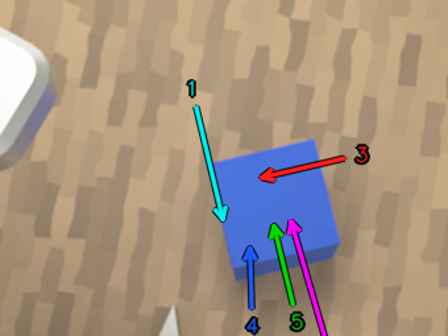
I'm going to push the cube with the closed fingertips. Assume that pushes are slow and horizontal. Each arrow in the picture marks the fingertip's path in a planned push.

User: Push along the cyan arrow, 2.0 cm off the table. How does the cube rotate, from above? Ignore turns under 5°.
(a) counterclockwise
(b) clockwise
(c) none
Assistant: a
